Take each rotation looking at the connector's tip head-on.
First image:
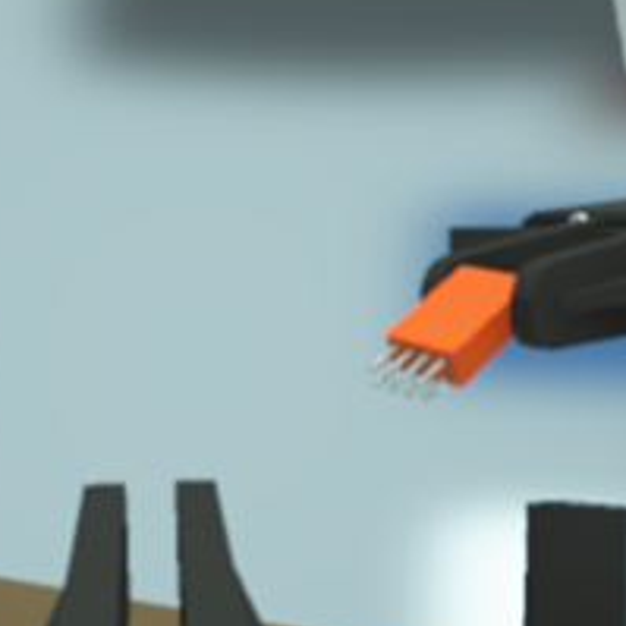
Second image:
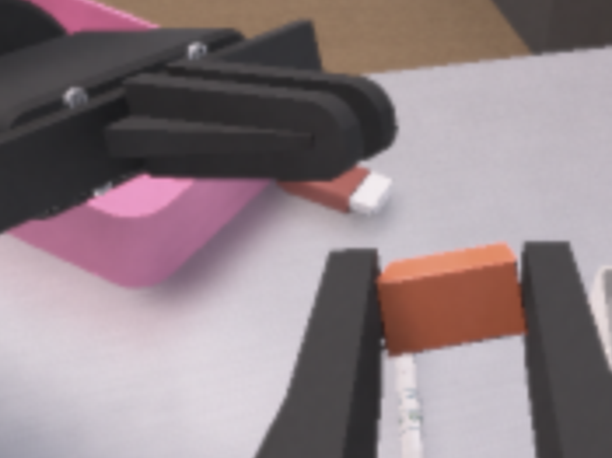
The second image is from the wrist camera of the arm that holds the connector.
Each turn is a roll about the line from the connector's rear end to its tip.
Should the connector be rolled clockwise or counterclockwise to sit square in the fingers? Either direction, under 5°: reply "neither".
Counterclockwise
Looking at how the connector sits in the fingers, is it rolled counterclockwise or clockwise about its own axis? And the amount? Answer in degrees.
Clockwise, 7.5°
